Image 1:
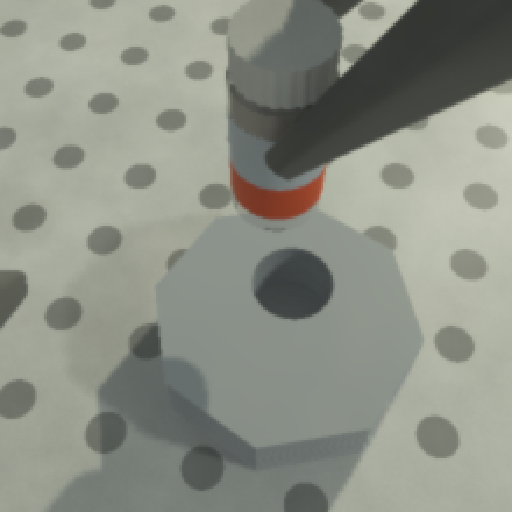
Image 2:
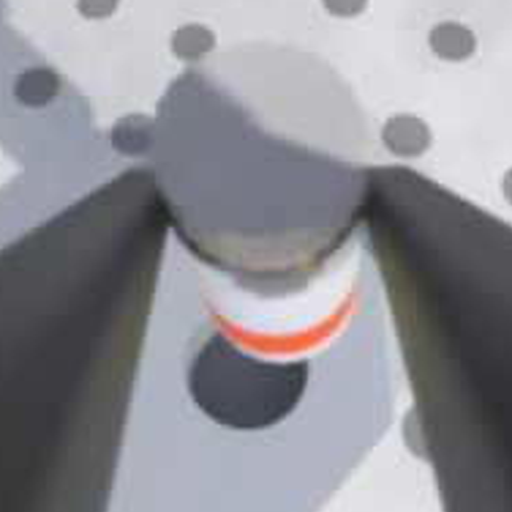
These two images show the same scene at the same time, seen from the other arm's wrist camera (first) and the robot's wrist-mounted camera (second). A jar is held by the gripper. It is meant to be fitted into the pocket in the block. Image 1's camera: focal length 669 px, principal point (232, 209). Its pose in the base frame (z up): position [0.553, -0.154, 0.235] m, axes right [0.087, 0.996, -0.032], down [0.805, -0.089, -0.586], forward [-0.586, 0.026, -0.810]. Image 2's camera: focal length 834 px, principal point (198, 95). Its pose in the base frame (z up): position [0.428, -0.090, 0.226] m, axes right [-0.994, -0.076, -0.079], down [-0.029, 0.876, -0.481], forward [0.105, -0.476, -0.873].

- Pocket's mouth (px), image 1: (292, 282)
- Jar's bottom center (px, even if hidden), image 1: (276, 196)
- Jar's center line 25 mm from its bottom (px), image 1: (278, 146)
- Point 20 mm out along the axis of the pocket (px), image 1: (294, 252)
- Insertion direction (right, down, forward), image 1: [0.03, 0.59, 0.81]
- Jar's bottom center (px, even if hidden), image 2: (280, 288)
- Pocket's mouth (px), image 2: (245, 362)
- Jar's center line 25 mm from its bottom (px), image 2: (273, 246)
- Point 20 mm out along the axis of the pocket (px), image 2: (243, 343)
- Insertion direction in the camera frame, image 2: [0.08, 0.48, 0.87]
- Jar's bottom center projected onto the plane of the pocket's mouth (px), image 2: (279, 339)
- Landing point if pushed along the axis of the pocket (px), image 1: (273, 266)
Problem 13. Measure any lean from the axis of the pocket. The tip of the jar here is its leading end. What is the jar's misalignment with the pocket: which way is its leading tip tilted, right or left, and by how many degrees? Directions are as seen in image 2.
Right, 3 degrees
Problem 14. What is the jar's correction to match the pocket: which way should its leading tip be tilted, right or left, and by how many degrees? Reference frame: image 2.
Left, 3 degrees
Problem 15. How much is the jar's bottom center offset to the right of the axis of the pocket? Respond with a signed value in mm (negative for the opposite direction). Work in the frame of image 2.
7.9
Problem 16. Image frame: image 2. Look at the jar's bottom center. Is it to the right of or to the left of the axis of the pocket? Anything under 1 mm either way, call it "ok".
Right
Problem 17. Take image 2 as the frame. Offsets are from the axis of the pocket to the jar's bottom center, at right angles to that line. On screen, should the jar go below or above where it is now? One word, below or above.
below
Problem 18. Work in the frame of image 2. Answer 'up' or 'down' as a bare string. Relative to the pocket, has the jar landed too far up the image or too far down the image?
up
